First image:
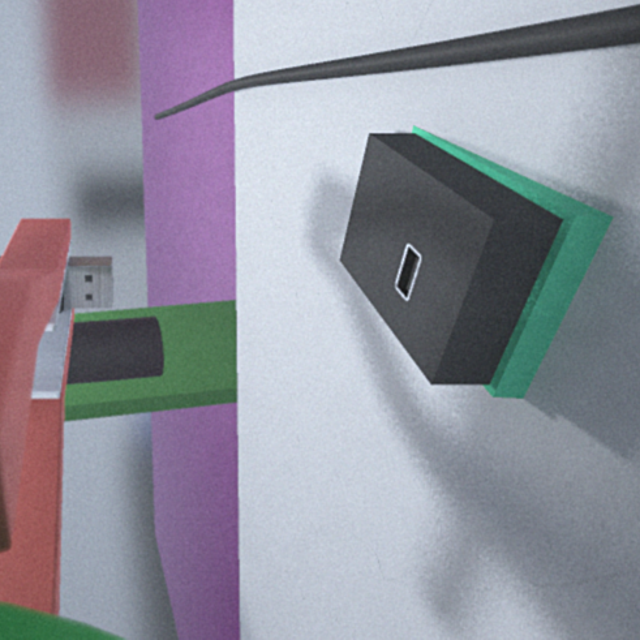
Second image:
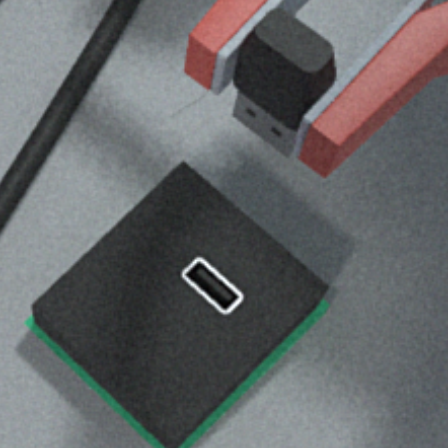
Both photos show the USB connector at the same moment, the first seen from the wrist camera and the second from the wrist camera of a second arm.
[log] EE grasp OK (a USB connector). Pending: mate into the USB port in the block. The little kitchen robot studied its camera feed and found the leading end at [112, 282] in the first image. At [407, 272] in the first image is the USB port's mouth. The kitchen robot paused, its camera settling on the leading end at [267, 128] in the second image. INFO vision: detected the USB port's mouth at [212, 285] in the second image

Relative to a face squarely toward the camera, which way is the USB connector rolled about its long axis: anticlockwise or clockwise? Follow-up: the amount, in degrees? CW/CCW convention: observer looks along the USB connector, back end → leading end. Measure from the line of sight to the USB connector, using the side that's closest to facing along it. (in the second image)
Clockwise, 24 deg
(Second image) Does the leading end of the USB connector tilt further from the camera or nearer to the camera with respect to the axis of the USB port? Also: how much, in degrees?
0 deg
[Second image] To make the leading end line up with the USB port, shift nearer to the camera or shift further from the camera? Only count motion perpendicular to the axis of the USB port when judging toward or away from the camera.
Nearer
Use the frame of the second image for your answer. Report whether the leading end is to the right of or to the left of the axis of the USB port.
Right
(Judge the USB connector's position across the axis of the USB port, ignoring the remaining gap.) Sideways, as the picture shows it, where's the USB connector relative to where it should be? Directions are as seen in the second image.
Too far right
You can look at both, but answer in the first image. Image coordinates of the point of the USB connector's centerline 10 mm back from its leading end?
[71, 282]
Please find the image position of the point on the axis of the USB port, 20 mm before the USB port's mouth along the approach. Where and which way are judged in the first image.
[327, 272]
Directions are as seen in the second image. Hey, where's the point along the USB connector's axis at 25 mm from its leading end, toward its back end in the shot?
[290, 53]
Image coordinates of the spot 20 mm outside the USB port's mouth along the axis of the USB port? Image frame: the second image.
[220, 254]
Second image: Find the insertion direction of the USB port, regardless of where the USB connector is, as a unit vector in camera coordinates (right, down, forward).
[0.07, 0.33, 0.94]
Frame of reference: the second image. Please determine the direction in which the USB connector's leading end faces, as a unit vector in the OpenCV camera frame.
[0.07, 0.33, 0.94]
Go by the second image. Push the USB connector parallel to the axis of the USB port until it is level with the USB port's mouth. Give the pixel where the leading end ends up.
[224, 273]
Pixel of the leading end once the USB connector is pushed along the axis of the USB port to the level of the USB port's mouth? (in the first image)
[417, 282]
